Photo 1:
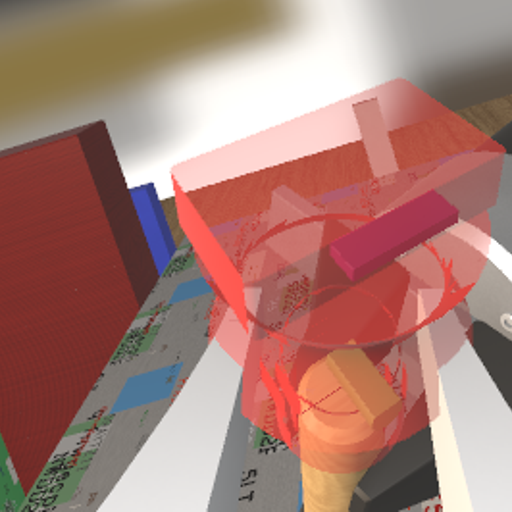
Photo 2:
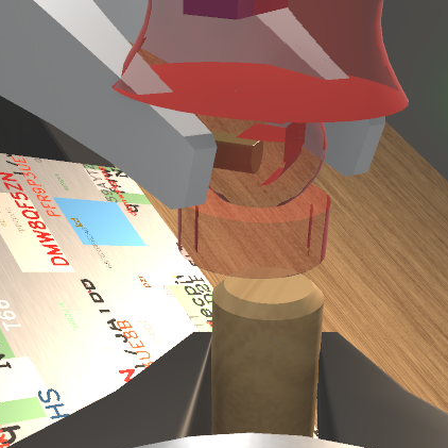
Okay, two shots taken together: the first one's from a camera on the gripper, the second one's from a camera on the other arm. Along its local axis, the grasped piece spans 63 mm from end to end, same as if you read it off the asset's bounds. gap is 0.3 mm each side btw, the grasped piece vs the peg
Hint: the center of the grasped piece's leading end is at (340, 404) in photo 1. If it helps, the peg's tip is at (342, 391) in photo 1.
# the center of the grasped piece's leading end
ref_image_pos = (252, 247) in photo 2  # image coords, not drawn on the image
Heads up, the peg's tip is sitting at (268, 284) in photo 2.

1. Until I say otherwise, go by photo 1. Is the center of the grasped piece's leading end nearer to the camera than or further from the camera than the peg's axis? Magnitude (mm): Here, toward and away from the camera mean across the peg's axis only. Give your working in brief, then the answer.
Photo 1: leading end at (340, 404), peg at (342, 391)
Photo 2: leading end at (252, 247), peg at (268, 284)
Let g be the gap along the axis, d the offset away from photo 1's camera, and s the offset to the right in photo 1
s ≈ -0.4 mm
In photo 1 it looks -2.4 mm out along the axis: 0.49 g + 0.87 d = -2.4
In photo 2 it looks 6.2 mm out along the axis: 0.91 g - 0.31 d - 0.26 s = 6.2
Solving: g = 4.8 mm, d = -5.5 mm
Answer: nearer, 5.5 mm
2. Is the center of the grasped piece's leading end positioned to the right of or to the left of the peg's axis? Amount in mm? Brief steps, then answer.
Leading end at (340, 404), peg at (342, 391)
Gap along the axis ≈ 4.8 mm
Pushed straight on, it lands at (340, 417)
Its miss has a component of 1.9 px to the left
Scale that way ≈ 4.8 px/mm
Offset = 1.9 / 4.8 = 0.4 mm
Answer: left, 0.4 mm
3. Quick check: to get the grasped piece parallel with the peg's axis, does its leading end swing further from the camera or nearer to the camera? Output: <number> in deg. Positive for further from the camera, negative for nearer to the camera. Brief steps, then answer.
If it were straight, the grasped piece would be seen about 28° from end-on
It's seen about 30° from end-on
Its tail end leans 30 - 28 = 2° further from the camera, so its leading end points nearer to the camera
Answer: 2
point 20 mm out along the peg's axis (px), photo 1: (342, 333)
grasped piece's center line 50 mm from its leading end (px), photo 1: (341, 222)
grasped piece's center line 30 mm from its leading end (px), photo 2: (262, 70)
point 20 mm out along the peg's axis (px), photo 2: (273, 170)
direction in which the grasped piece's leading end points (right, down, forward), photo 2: [-0.07, 0.90, 0.43]
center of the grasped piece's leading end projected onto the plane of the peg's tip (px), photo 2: (251, 273)
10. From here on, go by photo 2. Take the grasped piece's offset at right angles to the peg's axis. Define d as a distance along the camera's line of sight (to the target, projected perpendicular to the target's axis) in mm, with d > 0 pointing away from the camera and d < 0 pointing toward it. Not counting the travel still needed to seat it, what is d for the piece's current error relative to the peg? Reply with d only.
4.5
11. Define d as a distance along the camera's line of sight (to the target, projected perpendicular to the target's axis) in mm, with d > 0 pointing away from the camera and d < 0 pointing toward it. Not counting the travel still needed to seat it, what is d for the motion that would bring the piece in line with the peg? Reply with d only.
-4.5
